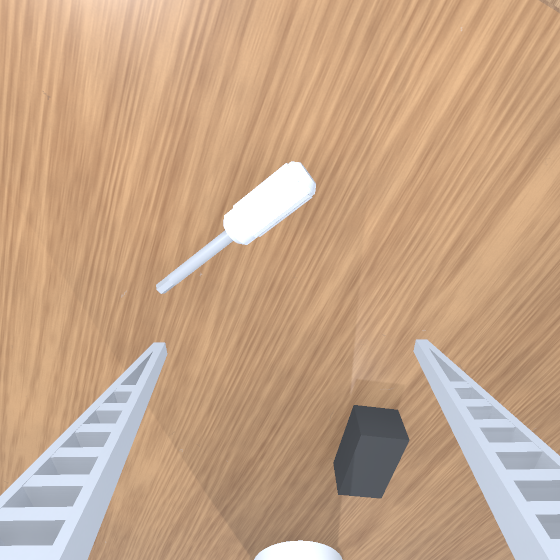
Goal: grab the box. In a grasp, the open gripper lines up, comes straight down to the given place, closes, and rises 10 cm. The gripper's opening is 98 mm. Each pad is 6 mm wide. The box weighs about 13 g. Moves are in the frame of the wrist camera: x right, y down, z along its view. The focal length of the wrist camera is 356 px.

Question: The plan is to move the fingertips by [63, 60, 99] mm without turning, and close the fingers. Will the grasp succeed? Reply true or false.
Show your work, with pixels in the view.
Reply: Open fingertips: [306, 409] and [452, 407]
Their height above the table: 11 mm
Way in: clear.
Between the pads: nothing. They close 5 mm to the side of it.
Answer: false

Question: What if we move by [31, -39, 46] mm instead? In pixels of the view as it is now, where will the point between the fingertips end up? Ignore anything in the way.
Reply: [346, 256]

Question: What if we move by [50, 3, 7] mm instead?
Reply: [412, 351]

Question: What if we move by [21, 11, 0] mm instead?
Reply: [344, 374]

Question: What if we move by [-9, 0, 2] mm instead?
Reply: [266, 345]

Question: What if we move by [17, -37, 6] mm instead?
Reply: [331, 253]

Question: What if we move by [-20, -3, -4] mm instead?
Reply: [238, 342]

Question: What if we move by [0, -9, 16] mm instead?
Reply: [289, 320]
